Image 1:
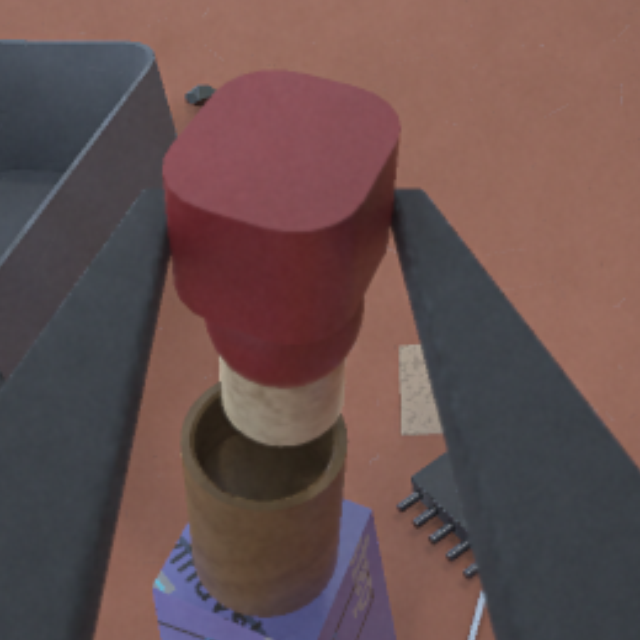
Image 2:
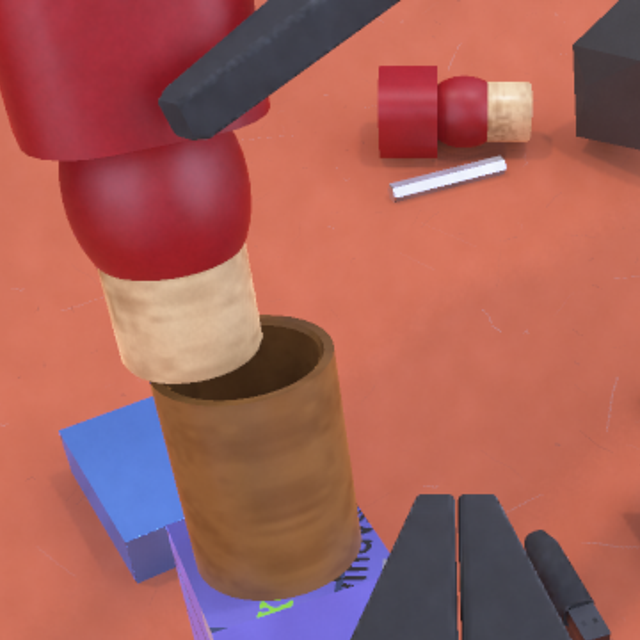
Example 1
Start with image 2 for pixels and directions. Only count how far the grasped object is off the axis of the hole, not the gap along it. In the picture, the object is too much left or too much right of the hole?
Too much left

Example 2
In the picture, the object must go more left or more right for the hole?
More right

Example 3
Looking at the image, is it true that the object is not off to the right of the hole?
Yes
